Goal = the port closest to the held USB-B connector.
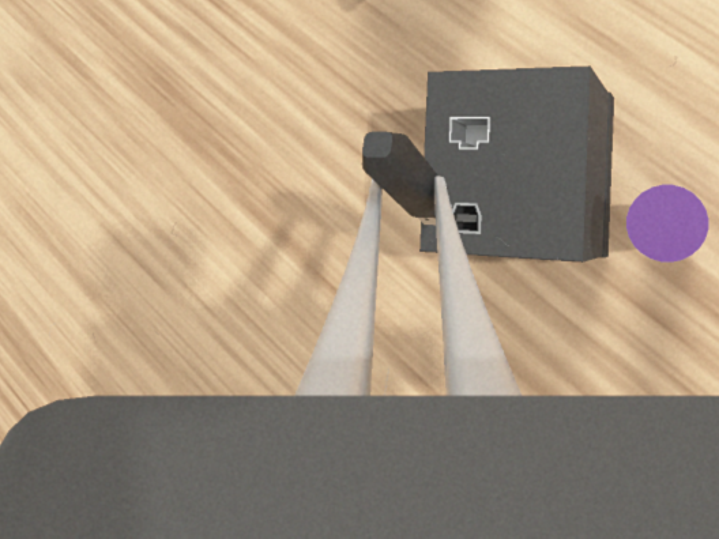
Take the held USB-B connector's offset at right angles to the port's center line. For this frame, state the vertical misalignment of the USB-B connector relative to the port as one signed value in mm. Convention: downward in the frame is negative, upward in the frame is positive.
+1.1 mm
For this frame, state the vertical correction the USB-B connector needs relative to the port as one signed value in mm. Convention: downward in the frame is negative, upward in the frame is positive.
-1.1 mm
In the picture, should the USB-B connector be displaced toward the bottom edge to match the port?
Yes
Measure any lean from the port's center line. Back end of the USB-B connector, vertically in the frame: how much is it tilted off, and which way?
16°, up
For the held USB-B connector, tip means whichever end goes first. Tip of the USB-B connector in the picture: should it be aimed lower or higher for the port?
higher
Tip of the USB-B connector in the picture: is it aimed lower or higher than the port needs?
lower
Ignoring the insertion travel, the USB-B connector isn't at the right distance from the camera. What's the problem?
It's too far from the camera.
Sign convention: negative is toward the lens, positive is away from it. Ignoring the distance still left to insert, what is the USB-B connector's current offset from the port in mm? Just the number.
2.8
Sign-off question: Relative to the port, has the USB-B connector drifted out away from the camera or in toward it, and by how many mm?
Out away from the camera, 2.8 mm
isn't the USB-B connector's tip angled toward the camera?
no
